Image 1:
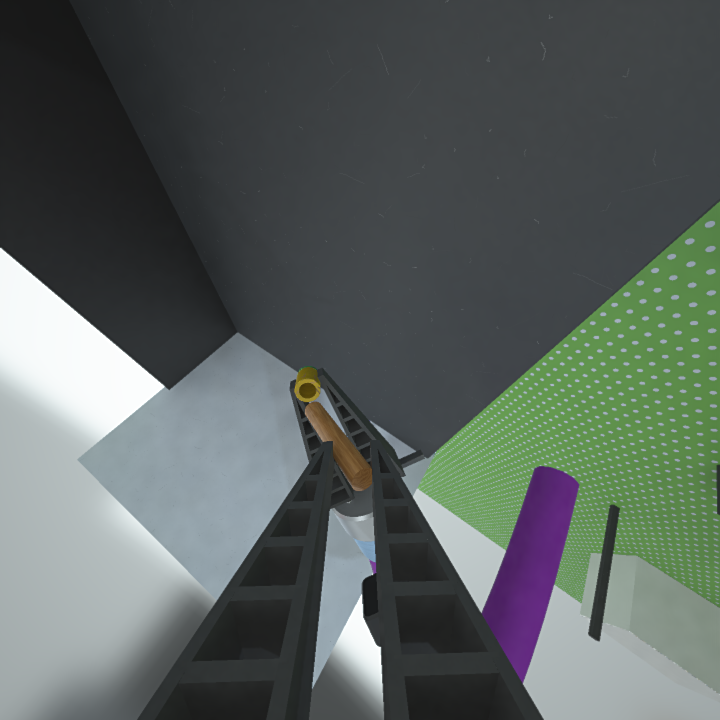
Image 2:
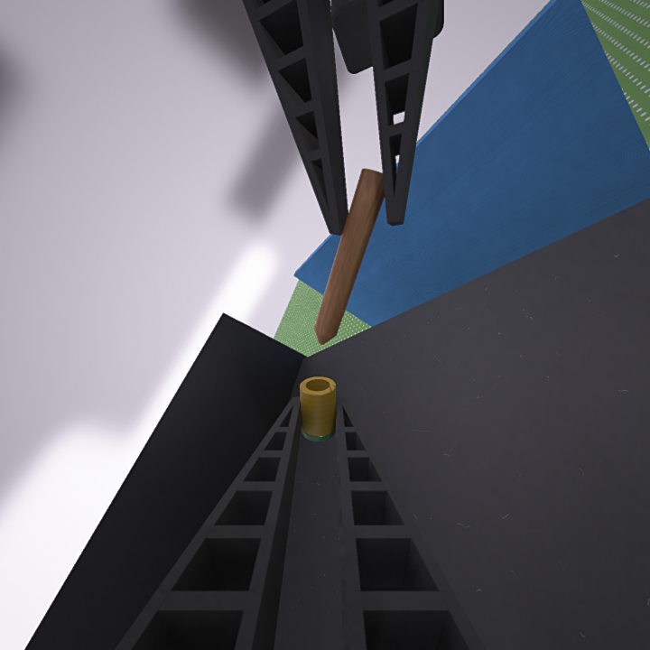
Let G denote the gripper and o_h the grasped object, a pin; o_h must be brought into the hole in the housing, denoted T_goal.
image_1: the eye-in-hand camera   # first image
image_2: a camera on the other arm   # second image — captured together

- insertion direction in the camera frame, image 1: [-0.15, -0.33, 0.93]
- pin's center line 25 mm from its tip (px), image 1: (322, 422)
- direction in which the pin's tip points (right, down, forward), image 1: [-0.46, -0.30, 0.84]
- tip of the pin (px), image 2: (321, 343)
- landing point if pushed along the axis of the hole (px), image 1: (311, 390)
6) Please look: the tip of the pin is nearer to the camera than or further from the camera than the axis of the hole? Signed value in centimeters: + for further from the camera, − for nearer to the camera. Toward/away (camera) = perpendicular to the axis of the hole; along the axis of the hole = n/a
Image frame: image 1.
-0.05
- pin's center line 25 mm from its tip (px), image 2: (335, 298)
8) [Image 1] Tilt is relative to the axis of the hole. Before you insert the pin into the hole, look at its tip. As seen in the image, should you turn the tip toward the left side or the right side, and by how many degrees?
The right side, 19 degrees
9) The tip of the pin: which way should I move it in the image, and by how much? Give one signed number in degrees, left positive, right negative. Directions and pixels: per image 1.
-19°
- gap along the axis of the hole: 2.44 cm
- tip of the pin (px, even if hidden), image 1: (310, 405)
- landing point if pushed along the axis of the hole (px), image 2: (322, 385)
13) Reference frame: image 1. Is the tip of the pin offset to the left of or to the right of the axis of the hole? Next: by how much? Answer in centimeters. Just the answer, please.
right, 0.25 cm
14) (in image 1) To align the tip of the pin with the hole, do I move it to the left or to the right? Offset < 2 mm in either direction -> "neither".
left
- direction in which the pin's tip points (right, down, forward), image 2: [-0.29, 0.88, 0.38]
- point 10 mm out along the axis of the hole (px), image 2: (317, 368)
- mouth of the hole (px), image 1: (307, 390)
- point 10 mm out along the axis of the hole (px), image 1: (307, 396)
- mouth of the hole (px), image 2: (317, 384)
